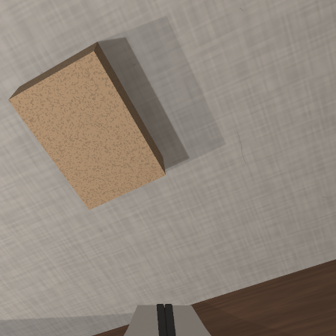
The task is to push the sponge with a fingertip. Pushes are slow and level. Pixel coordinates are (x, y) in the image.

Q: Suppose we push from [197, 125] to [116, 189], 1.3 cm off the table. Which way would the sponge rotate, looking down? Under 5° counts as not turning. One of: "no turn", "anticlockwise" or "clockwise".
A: clockwise
